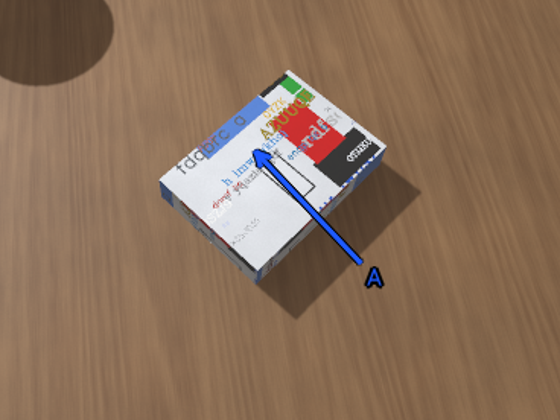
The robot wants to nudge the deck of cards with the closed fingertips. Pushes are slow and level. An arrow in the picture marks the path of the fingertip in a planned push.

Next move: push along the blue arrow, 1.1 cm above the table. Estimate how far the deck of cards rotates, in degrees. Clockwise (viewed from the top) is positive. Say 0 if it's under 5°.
0
